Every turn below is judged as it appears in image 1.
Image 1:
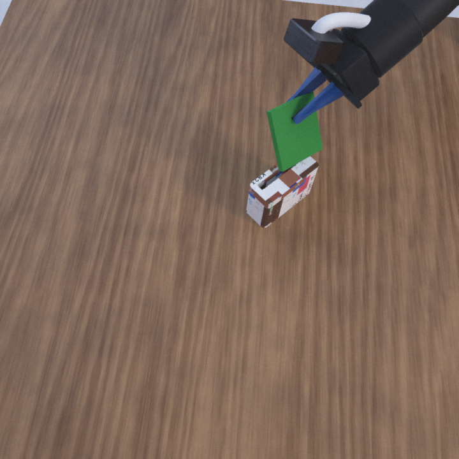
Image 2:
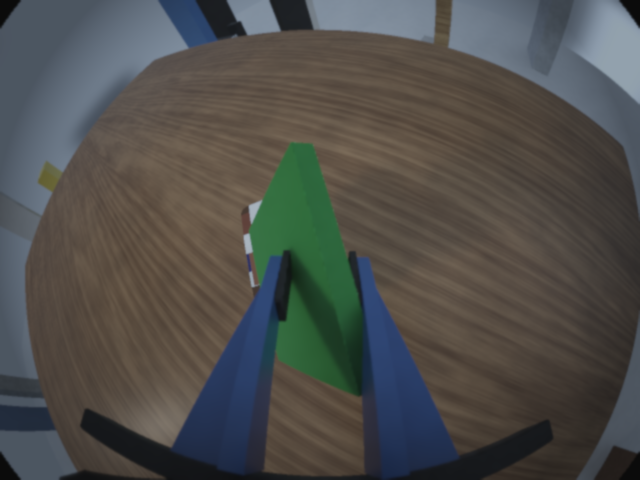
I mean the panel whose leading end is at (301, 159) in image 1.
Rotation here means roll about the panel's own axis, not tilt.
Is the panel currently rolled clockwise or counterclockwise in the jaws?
counterclockwise
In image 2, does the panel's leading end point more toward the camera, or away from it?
away
